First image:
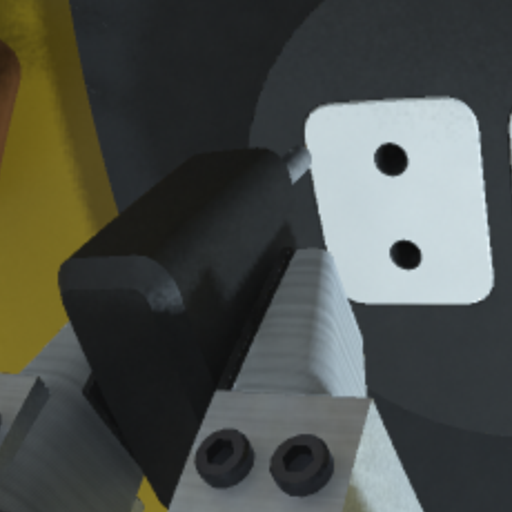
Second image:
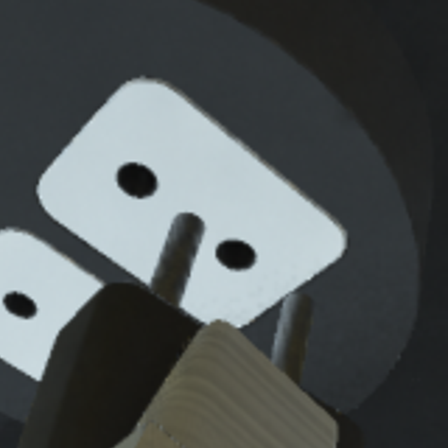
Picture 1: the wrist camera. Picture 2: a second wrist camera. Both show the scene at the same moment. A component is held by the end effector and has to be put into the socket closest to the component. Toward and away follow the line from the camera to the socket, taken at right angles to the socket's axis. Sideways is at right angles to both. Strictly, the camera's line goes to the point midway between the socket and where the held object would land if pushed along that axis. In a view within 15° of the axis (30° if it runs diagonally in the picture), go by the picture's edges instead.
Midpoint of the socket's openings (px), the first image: (398, 208)
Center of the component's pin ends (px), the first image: (312, 209)
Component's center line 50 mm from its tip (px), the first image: (163, 400)
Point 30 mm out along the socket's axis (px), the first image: (342, 296)
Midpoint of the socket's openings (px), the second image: (187, 218)
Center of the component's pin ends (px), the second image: (246, 262)
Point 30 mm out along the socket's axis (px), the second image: (130, 388)
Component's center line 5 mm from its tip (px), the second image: (238, 291)
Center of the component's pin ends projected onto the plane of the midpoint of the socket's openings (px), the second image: (264, 202)
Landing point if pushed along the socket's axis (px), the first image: (337, 181)
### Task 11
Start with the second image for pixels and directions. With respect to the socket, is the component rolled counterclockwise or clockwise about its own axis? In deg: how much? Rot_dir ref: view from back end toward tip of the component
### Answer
Counterclockwise, 1°
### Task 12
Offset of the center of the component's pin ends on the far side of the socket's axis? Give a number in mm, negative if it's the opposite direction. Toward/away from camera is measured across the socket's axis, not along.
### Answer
-7.7
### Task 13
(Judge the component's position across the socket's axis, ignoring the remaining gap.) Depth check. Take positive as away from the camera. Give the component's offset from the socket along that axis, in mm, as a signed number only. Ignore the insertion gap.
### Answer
-7.7
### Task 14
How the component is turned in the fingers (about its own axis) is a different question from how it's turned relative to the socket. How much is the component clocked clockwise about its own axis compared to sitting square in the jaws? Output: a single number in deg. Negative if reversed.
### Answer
-1
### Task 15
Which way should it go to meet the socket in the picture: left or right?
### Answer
Left
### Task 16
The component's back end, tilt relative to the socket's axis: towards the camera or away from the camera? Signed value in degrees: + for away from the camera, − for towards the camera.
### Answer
0
